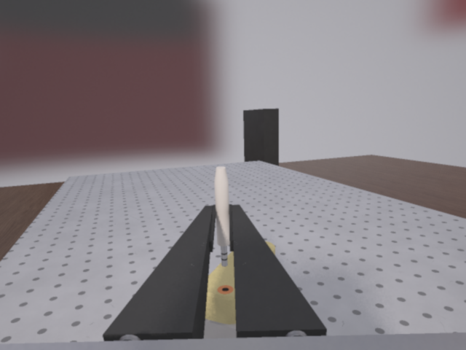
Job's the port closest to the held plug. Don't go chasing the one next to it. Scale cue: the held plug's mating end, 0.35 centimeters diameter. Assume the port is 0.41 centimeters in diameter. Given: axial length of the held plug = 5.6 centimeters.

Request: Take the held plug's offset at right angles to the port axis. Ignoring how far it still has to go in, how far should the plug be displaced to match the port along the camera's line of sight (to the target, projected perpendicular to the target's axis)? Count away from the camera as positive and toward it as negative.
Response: +4.1 mm
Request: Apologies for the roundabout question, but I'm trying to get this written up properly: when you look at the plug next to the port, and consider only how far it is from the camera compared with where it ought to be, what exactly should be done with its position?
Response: Move it farther from the camera
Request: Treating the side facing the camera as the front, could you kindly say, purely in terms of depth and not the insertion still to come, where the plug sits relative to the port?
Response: In front of it
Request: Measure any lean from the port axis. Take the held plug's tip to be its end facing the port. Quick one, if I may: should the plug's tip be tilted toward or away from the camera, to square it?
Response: Toward
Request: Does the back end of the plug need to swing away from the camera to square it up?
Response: Yes
